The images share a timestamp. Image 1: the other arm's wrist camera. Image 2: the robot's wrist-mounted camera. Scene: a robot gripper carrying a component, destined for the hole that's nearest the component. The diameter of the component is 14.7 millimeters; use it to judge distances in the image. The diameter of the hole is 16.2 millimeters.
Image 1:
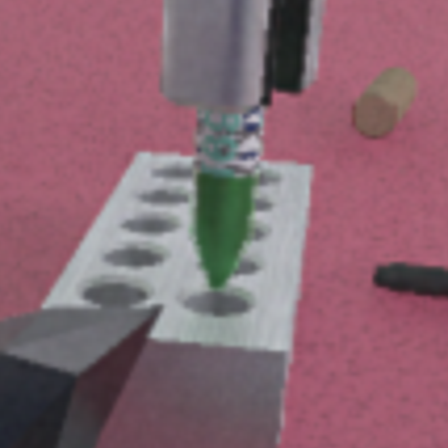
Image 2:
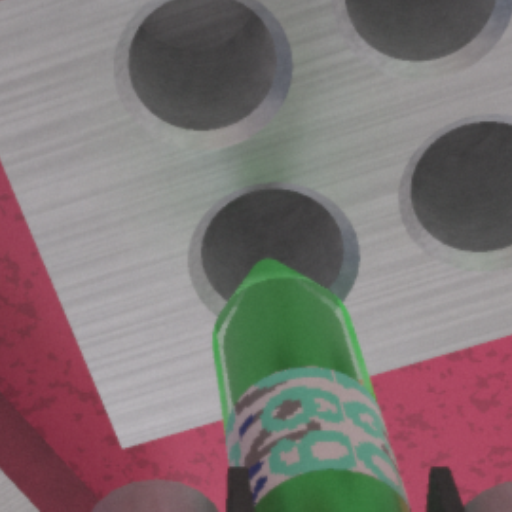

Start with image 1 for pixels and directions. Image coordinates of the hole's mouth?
(216, 299)
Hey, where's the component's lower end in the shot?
(216, 289)
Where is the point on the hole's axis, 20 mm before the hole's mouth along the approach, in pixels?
(221, 218)
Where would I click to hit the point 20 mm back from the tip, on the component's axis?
(223, 206)
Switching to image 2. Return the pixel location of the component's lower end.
(267, 273)
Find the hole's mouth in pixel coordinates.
(273, 259)
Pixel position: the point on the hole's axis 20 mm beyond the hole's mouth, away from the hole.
(291, 359)
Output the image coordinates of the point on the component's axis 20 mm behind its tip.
(291, 378)
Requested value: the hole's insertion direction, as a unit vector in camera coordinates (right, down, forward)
[0.03, -0.32, 0.95]
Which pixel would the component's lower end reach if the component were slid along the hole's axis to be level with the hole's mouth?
(265, 260)
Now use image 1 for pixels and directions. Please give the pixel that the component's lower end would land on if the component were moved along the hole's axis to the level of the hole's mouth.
(215, 300)
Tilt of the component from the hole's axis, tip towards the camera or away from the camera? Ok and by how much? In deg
1° towards
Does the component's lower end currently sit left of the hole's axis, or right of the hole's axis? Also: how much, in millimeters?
0.3 mm left
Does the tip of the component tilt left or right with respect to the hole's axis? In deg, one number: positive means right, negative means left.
-1
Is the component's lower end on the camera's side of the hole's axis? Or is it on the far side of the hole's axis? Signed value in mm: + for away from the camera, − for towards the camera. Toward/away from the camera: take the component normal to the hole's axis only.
-0.8
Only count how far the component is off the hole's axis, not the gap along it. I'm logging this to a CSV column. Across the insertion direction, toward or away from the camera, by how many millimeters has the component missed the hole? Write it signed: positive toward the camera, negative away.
0.8
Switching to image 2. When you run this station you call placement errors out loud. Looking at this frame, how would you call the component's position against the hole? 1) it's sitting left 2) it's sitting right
1
